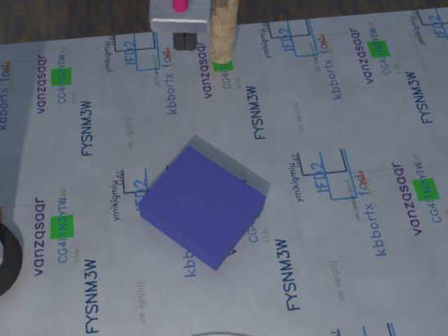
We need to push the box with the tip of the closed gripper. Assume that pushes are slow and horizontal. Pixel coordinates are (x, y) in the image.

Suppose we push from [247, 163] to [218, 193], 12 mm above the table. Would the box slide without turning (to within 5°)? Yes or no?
Yes
